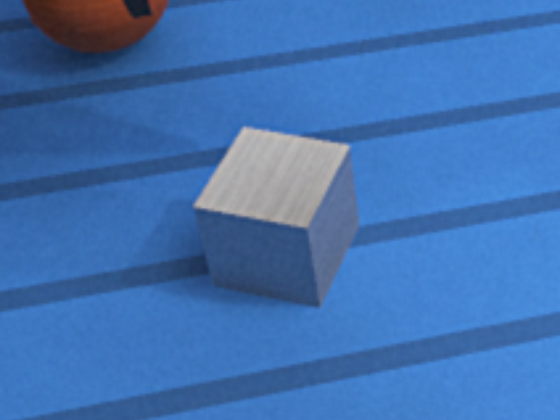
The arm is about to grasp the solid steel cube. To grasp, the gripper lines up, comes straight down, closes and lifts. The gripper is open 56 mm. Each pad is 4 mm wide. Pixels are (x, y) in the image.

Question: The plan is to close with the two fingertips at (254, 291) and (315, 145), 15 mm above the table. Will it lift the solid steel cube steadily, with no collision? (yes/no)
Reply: yes
